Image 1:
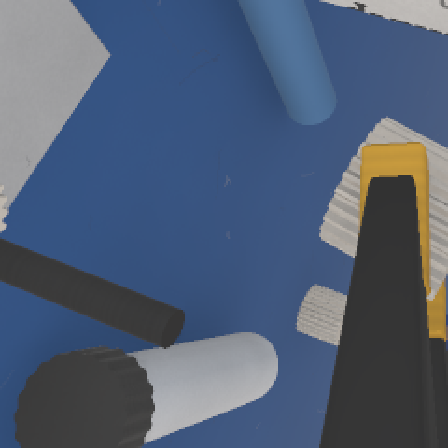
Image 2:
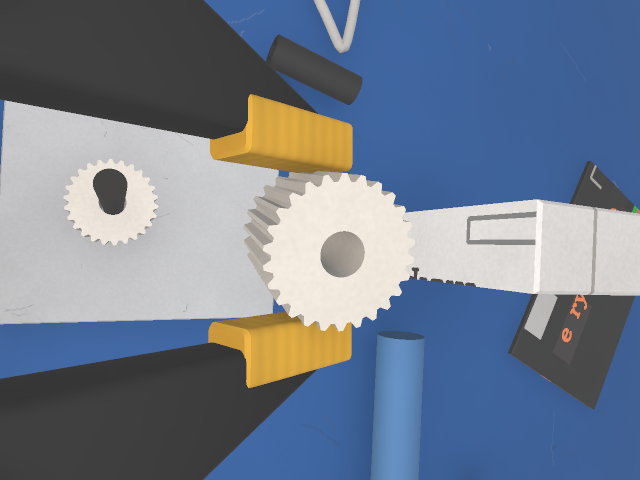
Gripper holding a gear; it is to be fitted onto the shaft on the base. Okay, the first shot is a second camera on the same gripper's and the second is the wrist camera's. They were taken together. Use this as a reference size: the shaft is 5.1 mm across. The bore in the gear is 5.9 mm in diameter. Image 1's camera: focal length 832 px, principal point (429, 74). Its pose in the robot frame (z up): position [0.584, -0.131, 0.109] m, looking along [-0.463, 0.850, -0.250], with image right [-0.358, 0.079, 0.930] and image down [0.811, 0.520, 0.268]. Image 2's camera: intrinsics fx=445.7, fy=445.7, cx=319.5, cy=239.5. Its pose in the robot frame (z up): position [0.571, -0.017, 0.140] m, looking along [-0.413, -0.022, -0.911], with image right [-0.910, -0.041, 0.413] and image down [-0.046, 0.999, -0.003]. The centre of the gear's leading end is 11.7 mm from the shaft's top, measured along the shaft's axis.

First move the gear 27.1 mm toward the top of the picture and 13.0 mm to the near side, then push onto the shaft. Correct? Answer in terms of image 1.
Not yet. That move goes the wrong way. Tilt the gear's rear end 9 degrees toward the top of the picture and 8 degrees to the near side, pivoting on its leading end. Shift the gear 27.1 mm toward the bottom of the picture and 13.0 mm to the near side. Then guide it straight on.

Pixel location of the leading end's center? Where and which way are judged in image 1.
(355, 177)

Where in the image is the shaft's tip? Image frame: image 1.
(173, 329)

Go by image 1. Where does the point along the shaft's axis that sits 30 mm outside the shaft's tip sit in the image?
(388, 416)

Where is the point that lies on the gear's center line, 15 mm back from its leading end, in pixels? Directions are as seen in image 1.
(445, 226)

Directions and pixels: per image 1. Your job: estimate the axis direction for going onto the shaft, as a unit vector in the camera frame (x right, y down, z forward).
[-0.93, -0.27, 0.25]

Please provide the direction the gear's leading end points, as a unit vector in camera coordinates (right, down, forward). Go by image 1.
[-0.88, -0.45, 0.15]

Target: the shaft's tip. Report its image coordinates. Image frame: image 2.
(110, 184)

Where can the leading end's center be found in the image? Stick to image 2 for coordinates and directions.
(305, 232)

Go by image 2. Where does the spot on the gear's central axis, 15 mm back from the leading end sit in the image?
(334, 249)

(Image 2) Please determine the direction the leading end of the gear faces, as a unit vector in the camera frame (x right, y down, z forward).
[-0.29, -0.17, 0.94]

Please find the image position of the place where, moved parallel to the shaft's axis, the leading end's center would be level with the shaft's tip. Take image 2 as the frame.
(281, 233)

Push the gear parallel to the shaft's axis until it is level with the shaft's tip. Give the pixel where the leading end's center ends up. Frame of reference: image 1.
(285, 154)
